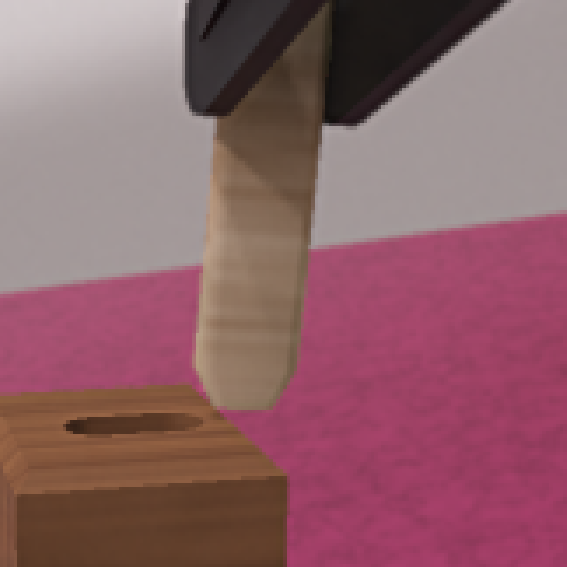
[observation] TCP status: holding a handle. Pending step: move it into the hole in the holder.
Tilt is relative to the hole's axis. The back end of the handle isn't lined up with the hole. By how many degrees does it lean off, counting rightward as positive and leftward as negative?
+5°

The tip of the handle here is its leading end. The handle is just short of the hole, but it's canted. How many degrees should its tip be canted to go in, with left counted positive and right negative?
-5°

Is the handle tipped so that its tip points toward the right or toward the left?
Its tip points toward the left.

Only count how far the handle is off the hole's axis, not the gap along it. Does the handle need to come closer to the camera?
Yes.

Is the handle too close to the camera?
No.

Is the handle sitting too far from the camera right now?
Yes

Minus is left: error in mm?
11 mm

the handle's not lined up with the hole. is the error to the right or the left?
to the right
